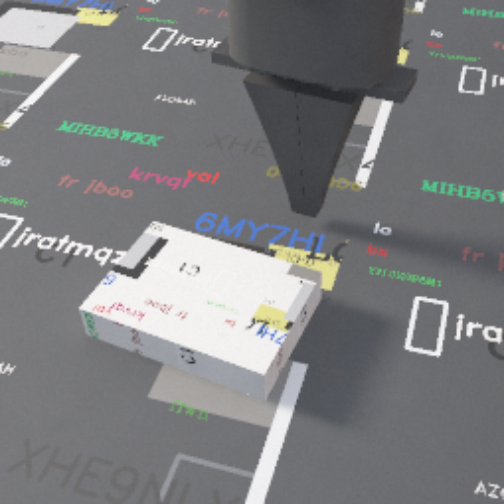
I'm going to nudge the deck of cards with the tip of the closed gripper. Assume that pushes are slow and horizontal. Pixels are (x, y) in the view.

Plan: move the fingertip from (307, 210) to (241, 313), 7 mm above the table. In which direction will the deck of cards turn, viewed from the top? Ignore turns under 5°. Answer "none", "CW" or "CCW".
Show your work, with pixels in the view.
In the view, it goes mostly down.
The center of mass is at (204, 303).
The push's line passes right of the center of mass.
Pushing down, right of the center of mass, turns it clockwise.
Answer: CW
